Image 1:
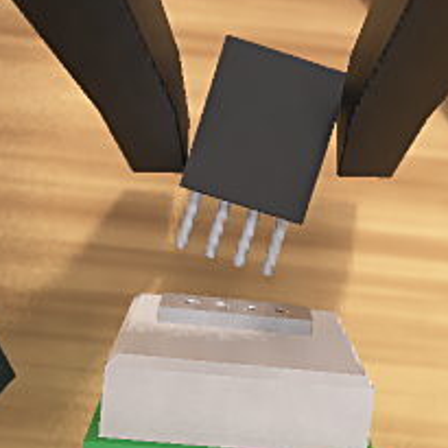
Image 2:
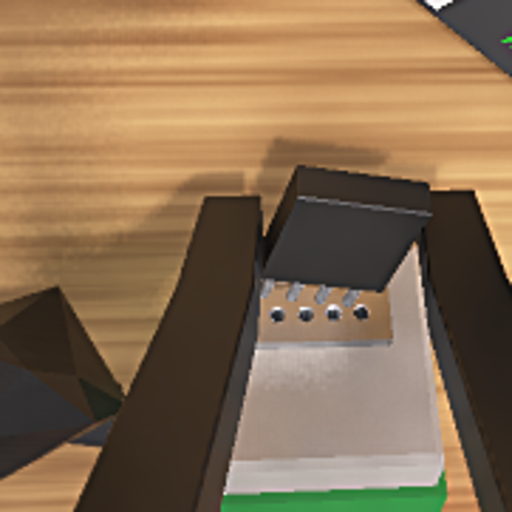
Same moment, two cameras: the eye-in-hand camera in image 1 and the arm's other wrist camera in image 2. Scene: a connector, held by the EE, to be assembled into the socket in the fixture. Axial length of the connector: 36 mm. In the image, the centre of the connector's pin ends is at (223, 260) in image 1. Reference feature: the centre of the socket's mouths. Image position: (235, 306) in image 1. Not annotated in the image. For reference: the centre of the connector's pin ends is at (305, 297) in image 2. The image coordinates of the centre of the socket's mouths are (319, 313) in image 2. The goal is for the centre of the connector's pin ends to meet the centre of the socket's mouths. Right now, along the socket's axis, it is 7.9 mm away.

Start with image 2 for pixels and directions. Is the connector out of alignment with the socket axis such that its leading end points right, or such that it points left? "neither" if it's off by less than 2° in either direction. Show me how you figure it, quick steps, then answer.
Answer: Leading end at (305, 297)
30 mm back along its center line: (354, 209)
If it were straight, that would be at (315, 209)
The difference has a component of 38.4 px right
At about 6.41 px/mm, that's 38.4 / 6.41 = 6.0 mm
Its tail end leans asin(6.0 / 30) = 12° that way, so its leading end points left
So: left
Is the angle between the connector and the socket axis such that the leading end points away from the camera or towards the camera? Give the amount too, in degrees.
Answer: 2° towards
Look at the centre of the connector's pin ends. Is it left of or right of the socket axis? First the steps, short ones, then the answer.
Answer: Leading end at (305, 297), socket at (319, 313)
Gap along the axis ≈ 7.9 mm
Pushed straight in, it lands at (303, 317)
Its miss has a component of 15.7 px left
Scale that way ≈ 5.54 px/mm
Offset = 15.7 / 5.54 = 2.8 mm
So: left
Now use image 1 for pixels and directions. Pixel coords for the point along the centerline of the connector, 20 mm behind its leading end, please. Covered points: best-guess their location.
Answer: (259, 147)
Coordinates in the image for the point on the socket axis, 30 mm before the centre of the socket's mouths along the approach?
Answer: (254, 131)
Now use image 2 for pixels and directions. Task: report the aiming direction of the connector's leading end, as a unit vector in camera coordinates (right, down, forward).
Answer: [-0.27, 0.62, 0.74]
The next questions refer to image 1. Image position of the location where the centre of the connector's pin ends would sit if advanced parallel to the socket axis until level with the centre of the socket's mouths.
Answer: (218, 305)
